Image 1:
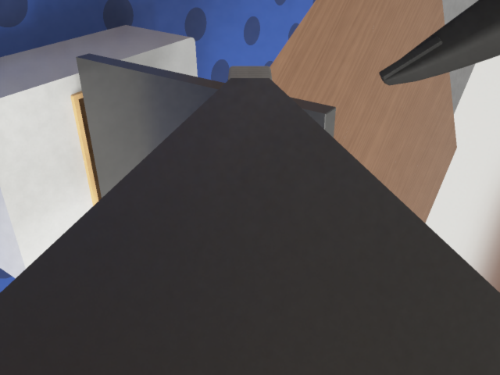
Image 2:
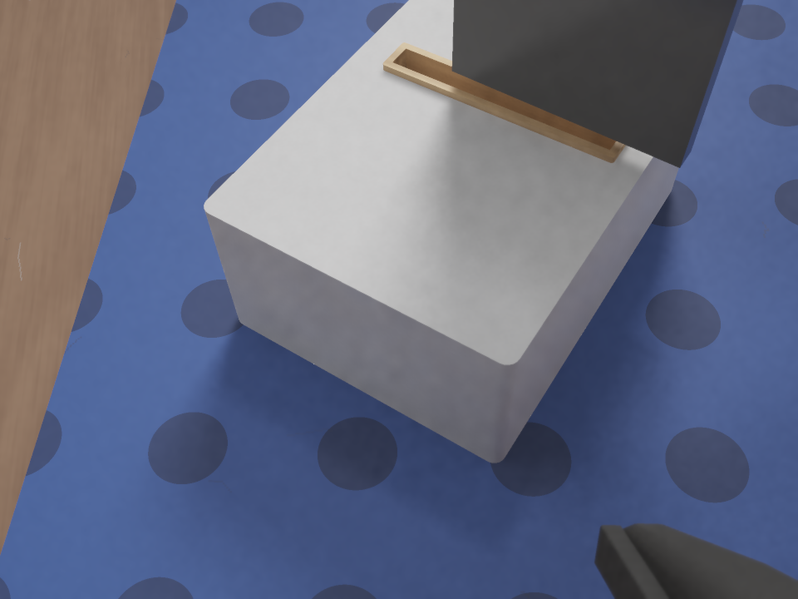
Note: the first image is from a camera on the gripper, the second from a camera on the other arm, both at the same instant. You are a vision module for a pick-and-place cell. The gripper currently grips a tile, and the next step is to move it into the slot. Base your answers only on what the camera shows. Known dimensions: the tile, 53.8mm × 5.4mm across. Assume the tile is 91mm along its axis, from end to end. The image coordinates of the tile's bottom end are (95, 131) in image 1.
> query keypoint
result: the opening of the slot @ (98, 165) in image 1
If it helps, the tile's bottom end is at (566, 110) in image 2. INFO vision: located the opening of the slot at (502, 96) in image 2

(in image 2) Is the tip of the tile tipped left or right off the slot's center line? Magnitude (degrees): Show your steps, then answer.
Tip at (566, 110)
20 mm back along its center line: (579, 33)
If it were straight, that would be at (579, 32)
The difference has a component of 0.6 px right
At about 5.23 px/mm, that's 0.6 / 5.23 = 0.1 mm
Its rear end leans asin(0.1 / 20) = 0° that way
So: 0 degrees
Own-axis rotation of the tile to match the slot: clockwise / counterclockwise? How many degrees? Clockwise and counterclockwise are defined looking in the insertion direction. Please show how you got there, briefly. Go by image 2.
Across its tip, its midline runs from (458, 64) to (685, 160)
Matched to the slot, that would run from (457, 66) to (686, 159)
So it's rolled about 1° clockwise
So: Counterclockwise, 1 degree
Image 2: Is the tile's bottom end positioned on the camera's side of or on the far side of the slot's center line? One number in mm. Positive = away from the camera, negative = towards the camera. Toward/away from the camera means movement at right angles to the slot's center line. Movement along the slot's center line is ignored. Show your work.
Image 2: tip at (566, 110), slot at (502, 96)
Image 1: tip at (95, 131), slot at (98, 165)
Let g be the gap along the axis, d the offset away from image 2's camera, and s the offset to the right in image 2
s ≈ 14.0 mm
In image 2 it looks -2.0 mm out along the axis: 0.75 g + 0.66 d - 0.03 s = -2.0
In image 1 it looks -5.7 mm out along the axis: 0.68 g - 0.31 d - 0.67 s = -5.7
Solving: g = 2.8 mm, d = -5.6 mm
So: -5.6
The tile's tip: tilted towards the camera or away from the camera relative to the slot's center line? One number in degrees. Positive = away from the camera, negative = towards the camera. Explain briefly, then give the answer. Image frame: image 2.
Tip at (566, 110)
20 mm back along its center line: (579, 33)
If it were straight, that would be at (579, 32)
The difference has a component of 1.1 px towards the camera
At about 3.28 px/mm, that's 1.1 / 3.28 = 0.3 mm
Its rear end leans asin(0.3 / 20) = 1° that way, so its tip points away from the camera
So: 1
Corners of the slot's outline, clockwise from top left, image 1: (78, 99), (92, 94), (115, 222), (104, 228)
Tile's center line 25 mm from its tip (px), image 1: (145, 147)
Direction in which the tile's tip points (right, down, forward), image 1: [-0.82, -0.28, 0.51]
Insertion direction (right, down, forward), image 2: [0.03, 0.58, 0.81]
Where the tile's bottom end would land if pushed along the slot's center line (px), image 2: (564, 120)
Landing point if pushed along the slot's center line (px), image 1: (90, 129)
